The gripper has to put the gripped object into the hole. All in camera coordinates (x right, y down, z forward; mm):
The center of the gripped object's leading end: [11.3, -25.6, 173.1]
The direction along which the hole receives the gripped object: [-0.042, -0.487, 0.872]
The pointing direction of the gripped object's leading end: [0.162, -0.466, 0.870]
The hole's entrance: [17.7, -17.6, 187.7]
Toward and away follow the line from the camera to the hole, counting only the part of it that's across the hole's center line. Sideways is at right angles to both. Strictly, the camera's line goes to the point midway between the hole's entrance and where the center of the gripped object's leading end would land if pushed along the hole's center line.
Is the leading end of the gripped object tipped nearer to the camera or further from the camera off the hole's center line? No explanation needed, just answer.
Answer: Further
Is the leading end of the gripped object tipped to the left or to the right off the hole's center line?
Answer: Right
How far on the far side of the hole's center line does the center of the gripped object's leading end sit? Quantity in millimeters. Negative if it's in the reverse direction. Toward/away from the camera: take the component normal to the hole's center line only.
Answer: -15.5
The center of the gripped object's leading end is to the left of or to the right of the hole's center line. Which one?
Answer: Left
